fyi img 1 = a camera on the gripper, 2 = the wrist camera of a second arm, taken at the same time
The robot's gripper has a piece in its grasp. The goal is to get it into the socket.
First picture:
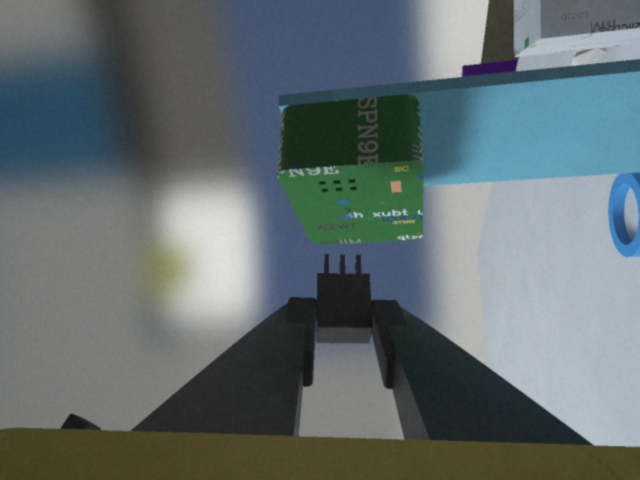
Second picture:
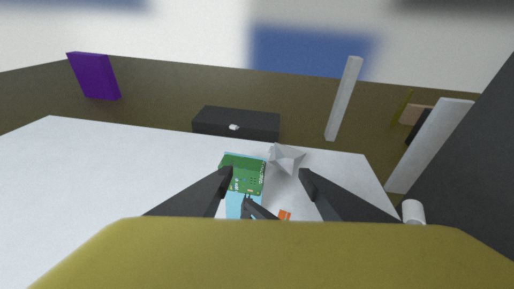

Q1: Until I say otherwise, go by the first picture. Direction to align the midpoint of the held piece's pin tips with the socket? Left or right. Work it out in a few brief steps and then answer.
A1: Tip at (342, 260), socket at (338, 186)
Gap along the axis ≈ 26.1 mm
Pushed straight in, it lands at (342, 189)
Its miss has a component of 4.9 px right
Scale that way ≈ 2.9 px/mm
Offset = 4.9 / 2.9 = 1.7 mm
=> Left
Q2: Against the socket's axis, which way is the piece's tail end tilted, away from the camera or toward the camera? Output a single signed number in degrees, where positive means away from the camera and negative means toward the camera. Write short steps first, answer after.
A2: If it were straight, the piece would be seen about 69° from end-on
It's seen about 56° from end-on
Its tail end leans 69 - 56 = 13° toward the camera, so its tip points away from the camera
=> -13
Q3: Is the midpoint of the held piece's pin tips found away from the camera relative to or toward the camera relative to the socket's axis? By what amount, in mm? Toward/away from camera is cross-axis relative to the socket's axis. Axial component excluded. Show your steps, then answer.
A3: The first picture: tip at (342, 260), socket at (338, 186)
The second picture: tip at (246, 195), socket at (253, 181)
Let g be the gap along the axis, d the offset away from the first picture's camera, and s the offset to the right in the first picture
s ≈ 1.7 mm
In the first picture it looks 24.1 mm out along the axis: 0.87 g + 0.49 d = 24.1
In the second picture it looks -2.7 mm across the axis (right is positive): -1.0 d - 0.01 s = -2.7
Solving: g = 26.2 mm, d = 2.7 mm
=> Away, 2.7 mm
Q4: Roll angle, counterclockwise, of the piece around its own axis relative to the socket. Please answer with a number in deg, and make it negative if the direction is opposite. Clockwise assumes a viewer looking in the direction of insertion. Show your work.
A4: Across its tip, its midline runs from (324, 259) to (359, 260)
Matched to the socket, that would run from (324, 261) to (359, 258)
So it's rolled about 11° clockwise
=> -11
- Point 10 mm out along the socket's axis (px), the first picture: (337, 212)
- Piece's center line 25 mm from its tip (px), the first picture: (343, 329)
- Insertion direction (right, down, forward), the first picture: [0.03, -0.92, 0.39]
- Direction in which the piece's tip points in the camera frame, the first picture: [0.01, -0.80, 0.59]
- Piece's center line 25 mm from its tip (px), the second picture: (246, 213)
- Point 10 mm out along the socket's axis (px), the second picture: (251, 186)
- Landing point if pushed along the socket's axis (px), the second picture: (251, 181)
